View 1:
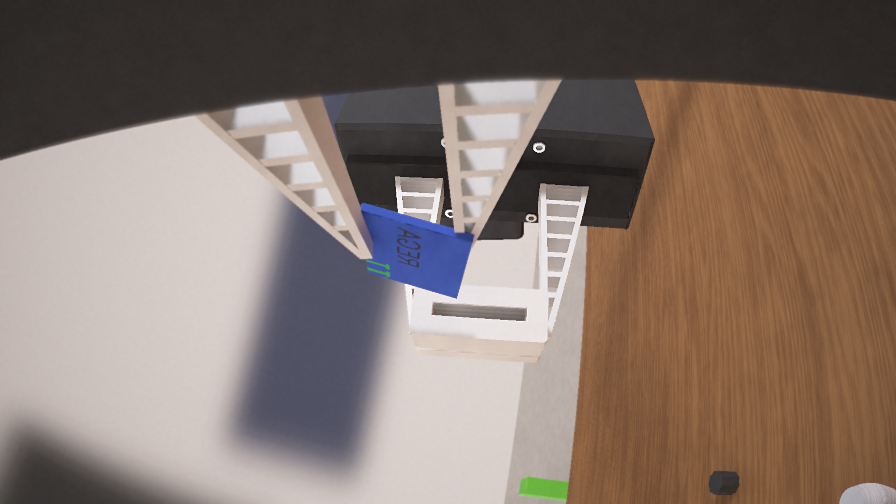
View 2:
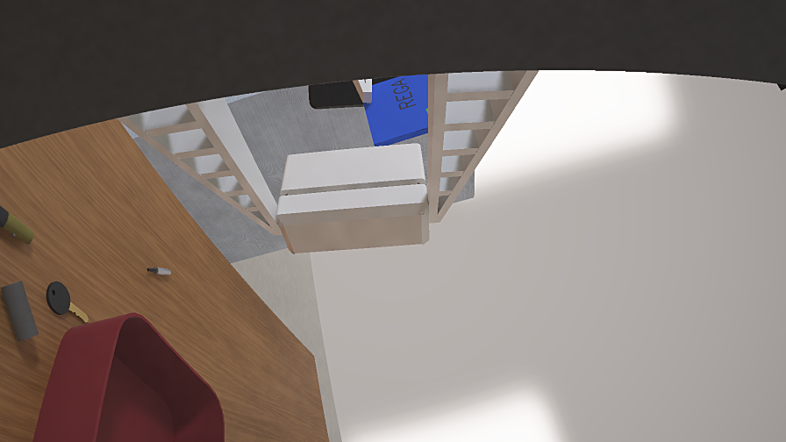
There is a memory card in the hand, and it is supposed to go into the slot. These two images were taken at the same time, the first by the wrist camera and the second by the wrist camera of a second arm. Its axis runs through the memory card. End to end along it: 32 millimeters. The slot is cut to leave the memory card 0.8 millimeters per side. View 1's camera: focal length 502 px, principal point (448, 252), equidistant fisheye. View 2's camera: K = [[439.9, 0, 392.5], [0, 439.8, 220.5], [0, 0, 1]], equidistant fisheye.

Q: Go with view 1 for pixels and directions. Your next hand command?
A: Tilt the memory card's back end 8° to the left and 2° further from the camera, pivoting on its leading end. Twist it 10° anticlockwise, as seen from its back end. Shift the memory card 15.9 mm to the right and 7.9 mm nearer to the camera. Then slide it straight in.
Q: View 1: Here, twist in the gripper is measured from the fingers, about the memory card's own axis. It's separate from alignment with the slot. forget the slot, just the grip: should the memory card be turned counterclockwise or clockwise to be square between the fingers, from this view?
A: counterclockwise
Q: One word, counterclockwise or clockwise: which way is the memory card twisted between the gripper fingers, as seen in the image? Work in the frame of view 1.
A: clockwise
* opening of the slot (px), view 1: (479, 311)
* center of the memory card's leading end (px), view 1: (413, 282)
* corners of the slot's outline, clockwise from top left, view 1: (433, 302), (527, 308), (526, 321), (431, 314)
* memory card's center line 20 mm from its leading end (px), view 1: (415, 248)
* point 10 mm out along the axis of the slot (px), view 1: (479, 298)
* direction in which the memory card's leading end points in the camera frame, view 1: [-0.08, 0.44, 0.90]
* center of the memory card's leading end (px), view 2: (414, 134)
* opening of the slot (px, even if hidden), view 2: (355, 169)
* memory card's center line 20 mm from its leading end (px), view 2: (400, 98)
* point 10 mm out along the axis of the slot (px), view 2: (356, 146)
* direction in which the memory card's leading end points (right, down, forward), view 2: [0.19, 0.73, -0.65]
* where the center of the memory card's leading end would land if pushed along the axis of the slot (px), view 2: (416, 154)
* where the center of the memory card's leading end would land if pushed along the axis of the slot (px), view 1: (417, 295)
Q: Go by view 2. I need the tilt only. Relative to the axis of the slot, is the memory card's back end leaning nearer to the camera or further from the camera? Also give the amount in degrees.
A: 0°
